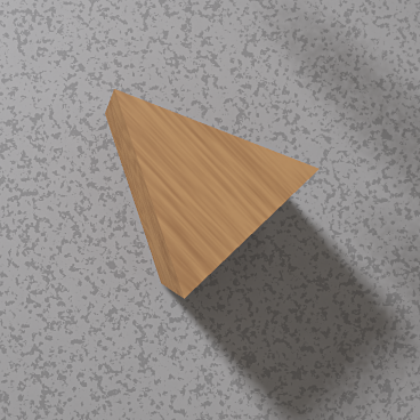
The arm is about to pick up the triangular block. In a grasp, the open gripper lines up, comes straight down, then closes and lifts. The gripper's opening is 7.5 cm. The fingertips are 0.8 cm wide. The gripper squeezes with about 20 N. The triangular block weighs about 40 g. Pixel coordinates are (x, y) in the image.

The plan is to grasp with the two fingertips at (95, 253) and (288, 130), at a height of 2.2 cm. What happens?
It's held firmly, and lifts cleanly.
